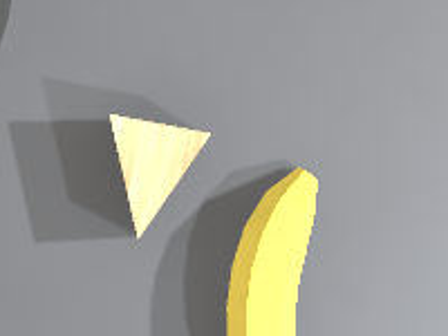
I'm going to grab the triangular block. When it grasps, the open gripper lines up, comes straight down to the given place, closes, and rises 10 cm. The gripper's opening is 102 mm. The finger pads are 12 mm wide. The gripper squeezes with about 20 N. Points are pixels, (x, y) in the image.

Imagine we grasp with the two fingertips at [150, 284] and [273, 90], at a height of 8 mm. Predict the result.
The fingers miss it, and close on air.
